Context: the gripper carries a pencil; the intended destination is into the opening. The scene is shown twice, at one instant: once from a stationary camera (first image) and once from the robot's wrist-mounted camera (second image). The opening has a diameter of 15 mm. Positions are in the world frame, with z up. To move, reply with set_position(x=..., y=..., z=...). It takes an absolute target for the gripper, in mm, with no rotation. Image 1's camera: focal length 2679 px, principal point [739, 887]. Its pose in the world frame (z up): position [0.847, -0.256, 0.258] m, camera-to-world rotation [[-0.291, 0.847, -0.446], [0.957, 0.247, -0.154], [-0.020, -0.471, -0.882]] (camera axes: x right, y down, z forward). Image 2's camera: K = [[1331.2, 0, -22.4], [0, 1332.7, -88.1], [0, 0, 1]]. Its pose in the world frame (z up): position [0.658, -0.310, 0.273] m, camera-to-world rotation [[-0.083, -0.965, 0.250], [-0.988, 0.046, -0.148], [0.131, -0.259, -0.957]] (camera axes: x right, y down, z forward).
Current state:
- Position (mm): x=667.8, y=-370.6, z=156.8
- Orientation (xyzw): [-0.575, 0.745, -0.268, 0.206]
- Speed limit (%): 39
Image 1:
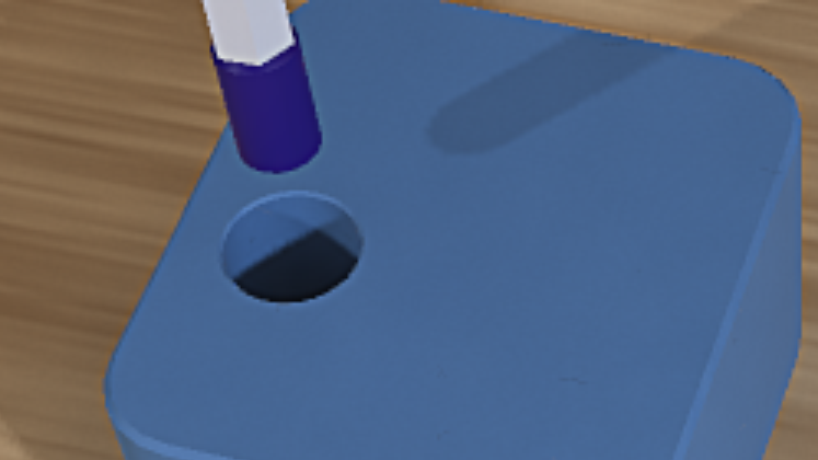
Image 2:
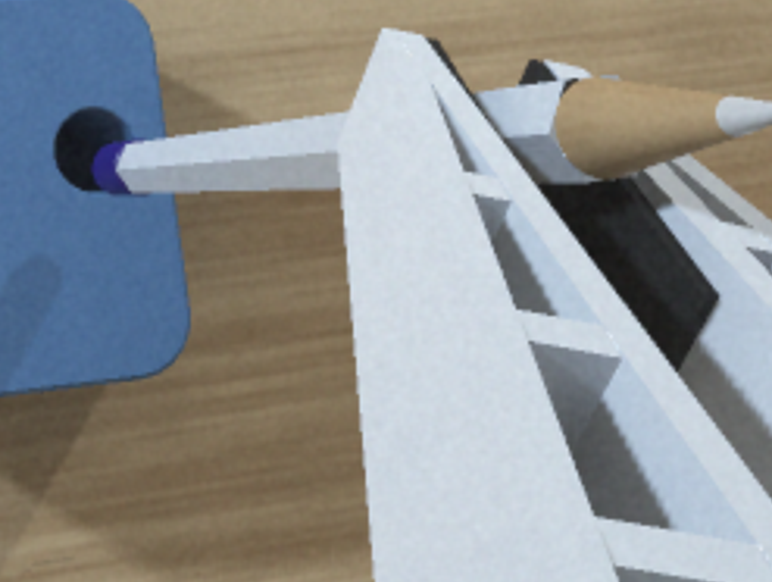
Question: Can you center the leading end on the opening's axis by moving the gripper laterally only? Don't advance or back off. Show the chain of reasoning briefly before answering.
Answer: Now at x=667.8, y=-370.6, z=156.8
Move by x=4.1, y=0.9, z=0.0
x: 667.8 + 4.1 = 671.9
y: -370.6 + 0.9 = -369.7
z: 156.8 + 0.0 = 156.8
Answer: set_position(x=671.9, y=-369.7, z=156.8)

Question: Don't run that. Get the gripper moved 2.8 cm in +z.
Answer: set_position(x=667.8, y=-370.6, z=184.8)

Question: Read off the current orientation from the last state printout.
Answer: [-0.575, 0.745, -0.268, 0.206]
